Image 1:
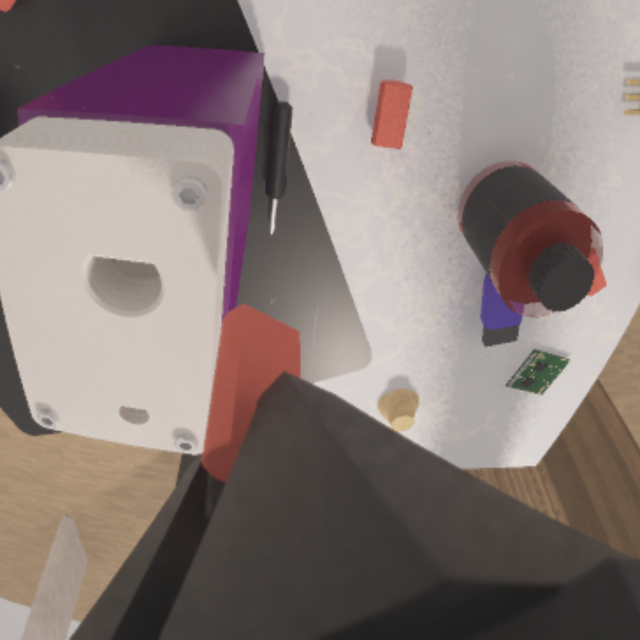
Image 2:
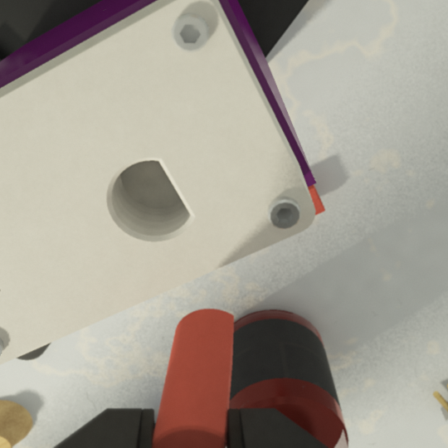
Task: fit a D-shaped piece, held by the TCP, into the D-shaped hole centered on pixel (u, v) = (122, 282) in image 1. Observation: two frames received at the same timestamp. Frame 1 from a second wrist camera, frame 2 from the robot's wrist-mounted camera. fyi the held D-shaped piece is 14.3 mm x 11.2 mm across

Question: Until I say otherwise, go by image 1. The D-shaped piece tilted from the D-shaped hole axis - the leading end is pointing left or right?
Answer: left

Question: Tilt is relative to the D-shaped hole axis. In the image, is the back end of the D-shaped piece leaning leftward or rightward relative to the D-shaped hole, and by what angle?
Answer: Rightward, 1.6°

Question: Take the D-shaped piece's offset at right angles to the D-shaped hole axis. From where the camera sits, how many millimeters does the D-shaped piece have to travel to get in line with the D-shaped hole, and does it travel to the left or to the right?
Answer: 27.6 mm, to the left

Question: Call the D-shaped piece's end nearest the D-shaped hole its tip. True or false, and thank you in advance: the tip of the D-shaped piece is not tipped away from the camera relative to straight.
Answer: True

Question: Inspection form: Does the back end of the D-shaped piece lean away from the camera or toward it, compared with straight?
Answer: The back end leans 5.7° away from the camera.

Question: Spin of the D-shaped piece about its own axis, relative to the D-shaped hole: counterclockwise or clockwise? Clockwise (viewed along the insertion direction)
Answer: clockwise

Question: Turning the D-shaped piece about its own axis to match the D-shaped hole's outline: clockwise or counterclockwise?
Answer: counterclockwise
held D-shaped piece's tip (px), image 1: (260, 329)
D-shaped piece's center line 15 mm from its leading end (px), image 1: (256, 394)
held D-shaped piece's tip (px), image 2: (211, 337)
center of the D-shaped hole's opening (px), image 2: (152, 201)
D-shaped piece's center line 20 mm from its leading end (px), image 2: (201, 417)
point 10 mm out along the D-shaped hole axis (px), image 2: (147, 225)
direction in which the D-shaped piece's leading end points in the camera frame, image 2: [0.11, -0.46, 0.88]
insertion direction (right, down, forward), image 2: [0.03, -0.42, 0.91]
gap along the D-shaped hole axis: 7.1 mm
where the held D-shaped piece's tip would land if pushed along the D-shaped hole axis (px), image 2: (211, 315)
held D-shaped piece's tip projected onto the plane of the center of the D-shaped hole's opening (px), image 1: (262, 307)
